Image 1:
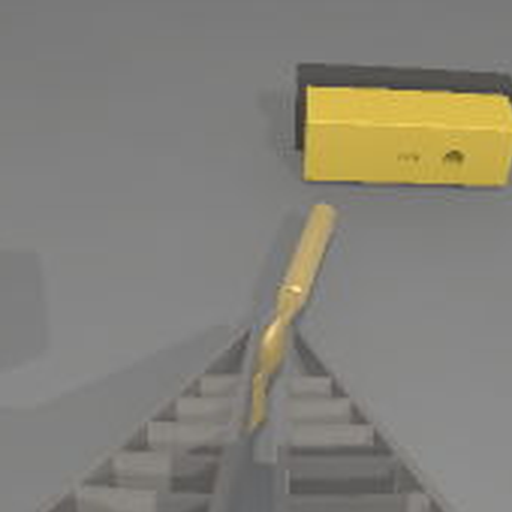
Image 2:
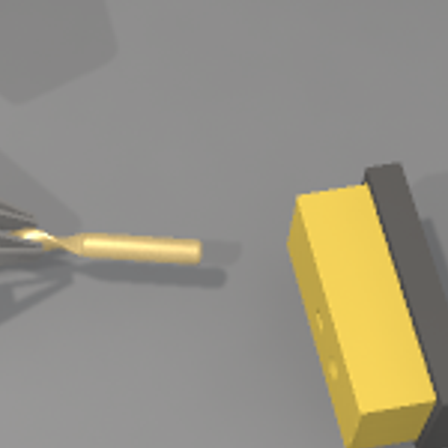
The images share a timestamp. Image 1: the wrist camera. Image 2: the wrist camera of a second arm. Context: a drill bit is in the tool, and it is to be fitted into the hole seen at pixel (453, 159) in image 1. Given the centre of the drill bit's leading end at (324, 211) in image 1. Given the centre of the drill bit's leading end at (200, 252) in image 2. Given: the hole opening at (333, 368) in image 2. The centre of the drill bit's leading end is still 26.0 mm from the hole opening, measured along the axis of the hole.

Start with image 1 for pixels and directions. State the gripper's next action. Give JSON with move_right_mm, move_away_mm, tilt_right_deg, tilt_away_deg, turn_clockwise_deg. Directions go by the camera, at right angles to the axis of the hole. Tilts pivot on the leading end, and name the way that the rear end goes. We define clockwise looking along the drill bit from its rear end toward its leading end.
{"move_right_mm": 38.6, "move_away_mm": 10.8, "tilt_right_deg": 15, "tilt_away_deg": 4, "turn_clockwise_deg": 0}
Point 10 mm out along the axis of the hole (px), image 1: (459, 180)
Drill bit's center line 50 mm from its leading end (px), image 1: (269, 357)
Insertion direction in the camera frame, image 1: [0.00, -0.64, 0.77]
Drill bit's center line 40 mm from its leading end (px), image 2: (51, 242)
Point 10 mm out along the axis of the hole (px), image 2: (295, 375)
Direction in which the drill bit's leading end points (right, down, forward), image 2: [1.00, 0.07, -0.02]
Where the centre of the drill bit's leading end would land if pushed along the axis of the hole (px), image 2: (295, 236)
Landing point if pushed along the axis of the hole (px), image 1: (322, 152)
